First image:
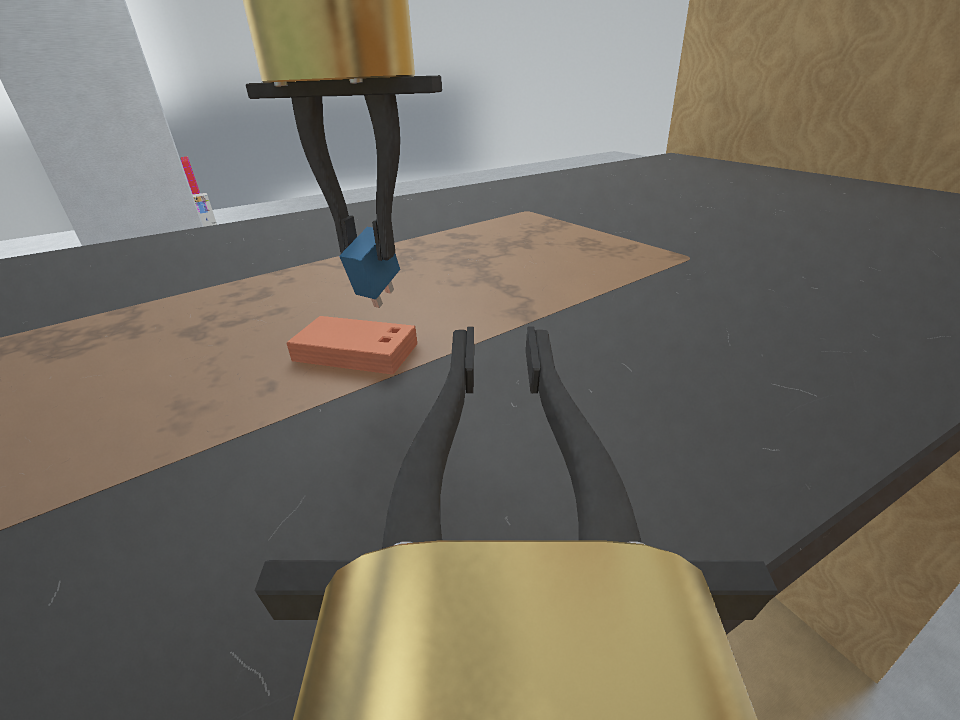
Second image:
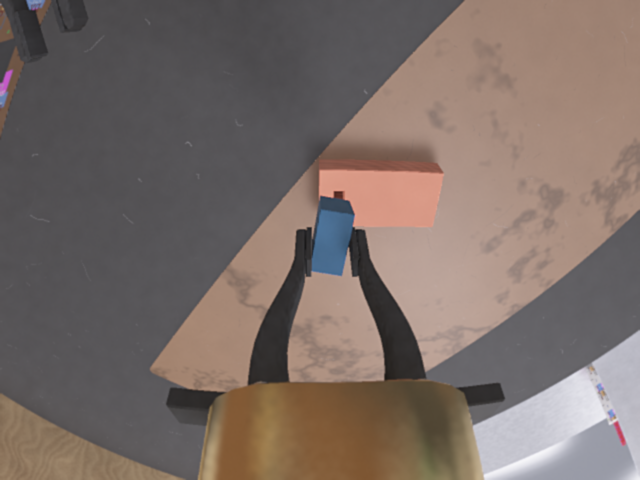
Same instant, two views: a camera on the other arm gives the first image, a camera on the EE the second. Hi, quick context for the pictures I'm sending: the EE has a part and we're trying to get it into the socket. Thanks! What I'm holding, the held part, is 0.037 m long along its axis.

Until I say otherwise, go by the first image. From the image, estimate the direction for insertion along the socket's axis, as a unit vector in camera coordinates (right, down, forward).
[0.04, 0.85, 0.52]
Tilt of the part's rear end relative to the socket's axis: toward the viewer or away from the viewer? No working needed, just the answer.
toward
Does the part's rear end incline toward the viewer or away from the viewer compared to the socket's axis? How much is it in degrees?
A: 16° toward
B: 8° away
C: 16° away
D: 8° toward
A
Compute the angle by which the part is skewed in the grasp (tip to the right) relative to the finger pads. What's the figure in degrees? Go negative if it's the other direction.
0
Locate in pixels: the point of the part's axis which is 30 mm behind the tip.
(368, 253)
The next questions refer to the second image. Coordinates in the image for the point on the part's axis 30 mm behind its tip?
(331, 238)
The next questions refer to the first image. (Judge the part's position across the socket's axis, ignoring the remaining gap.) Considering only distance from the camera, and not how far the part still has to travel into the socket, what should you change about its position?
Move it farther from the camera
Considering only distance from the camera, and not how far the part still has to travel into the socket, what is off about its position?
It is too close to the camera
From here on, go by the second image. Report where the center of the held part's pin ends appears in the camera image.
(328, 218)
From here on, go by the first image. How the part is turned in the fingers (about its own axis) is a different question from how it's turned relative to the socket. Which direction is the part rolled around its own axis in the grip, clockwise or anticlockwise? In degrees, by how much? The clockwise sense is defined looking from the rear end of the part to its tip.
clockwise, 10°
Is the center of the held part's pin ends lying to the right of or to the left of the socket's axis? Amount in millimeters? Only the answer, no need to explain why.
right, 0.2 mm
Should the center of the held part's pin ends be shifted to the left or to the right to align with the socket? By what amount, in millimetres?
left, 0.2 mm
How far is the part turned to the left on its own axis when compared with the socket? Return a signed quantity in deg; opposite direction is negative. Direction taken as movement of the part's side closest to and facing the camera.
10
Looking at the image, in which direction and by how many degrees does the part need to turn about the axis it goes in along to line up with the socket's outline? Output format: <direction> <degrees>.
counterclockwise 10
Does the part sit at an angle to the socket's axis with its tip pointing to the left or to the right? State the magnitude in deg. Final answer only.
right, 9°
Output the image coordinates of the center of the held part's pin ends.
(384, 298)
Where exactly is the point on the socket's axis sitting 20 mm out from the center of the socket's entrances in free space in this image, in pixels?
(384, 304)
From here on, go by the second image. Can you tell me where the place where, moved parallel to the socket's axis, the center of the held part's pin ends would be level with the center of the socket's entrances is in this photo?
(327, 188)
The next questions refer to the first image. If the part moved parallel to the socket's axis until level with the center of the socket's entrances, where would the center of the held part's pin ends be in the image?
(391, 344)
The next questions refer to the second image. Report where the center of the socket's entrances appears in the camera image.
(338, 205)
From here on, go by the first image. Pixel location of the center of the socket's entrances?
(389, 334)
